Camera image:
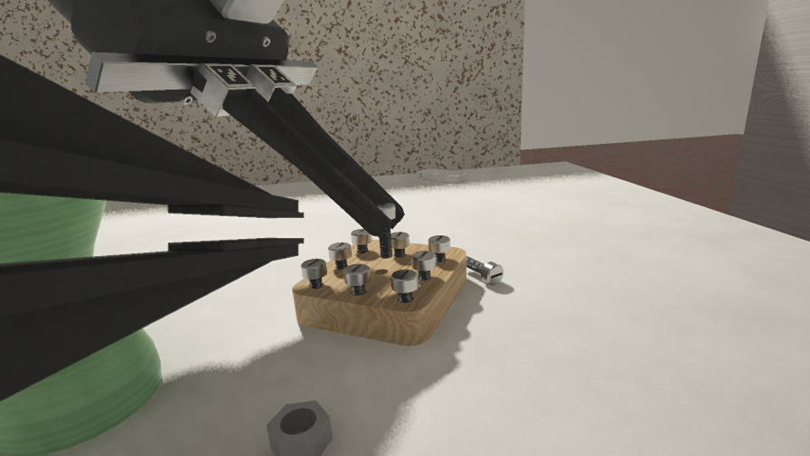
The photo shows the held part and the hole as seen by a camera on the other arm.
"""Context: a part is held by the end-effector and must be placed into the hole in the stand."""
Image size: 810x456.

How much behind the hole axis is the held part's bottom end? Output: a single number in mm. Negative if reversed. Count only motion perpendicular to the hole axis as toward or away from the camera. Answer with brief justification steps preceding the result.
Lower end at (386, 256), hole at (381, 271)
Gap along the axis ≈ 10.1 mm
Pushed straight in, it lands at (388, 276)
Its miss has a component of 5.0 px toward the viewer
Scale that way ≈ 0.85 px/mm
Offset = 5.0 / 0.85 = 5.9 mm
Answer: -5.9
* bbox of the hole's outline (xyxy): [374, 269, 388, 274]
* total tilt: 1 degree
